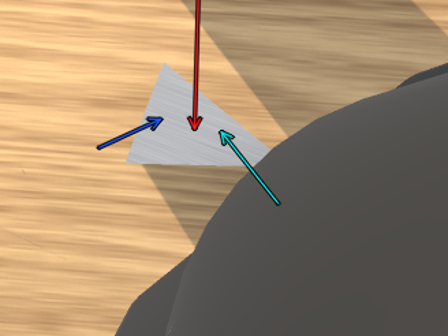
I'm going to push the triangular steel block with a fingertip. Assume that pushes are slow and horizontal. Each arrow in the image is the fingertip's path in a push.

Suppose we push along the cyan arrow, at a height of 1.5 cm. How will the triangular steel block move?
It slides, and turns counterclockwise by about 40° (seen from above).
